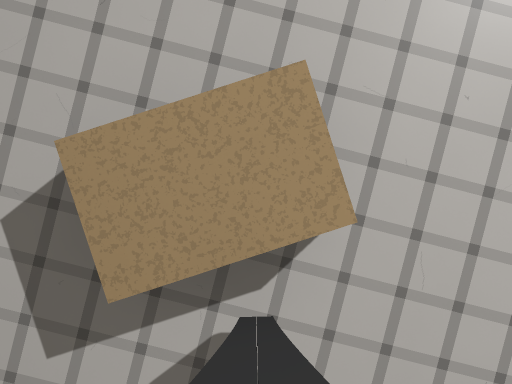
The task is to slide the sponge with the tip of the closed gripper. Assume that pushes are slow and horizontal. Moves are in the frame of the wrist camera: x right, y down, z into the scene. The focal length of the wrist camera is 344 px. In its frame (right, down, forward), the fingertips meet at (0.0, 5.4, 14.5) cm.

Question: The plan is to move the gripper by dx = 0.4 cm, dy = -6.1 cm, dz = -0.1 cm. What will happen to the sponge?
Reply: It slides, and turns counterclockwise by about 25° (seen from above).

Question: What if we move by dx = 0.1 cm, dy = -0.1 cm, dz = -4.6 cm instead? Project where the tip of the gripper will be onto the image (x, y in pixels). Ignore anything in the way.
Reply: (260, 377)

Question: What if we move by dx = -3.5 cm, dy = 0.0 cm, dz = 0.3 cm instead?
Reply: (174, 318)

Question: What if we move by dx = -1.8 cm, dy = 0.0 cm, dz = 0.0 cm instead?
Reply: (213, 320)
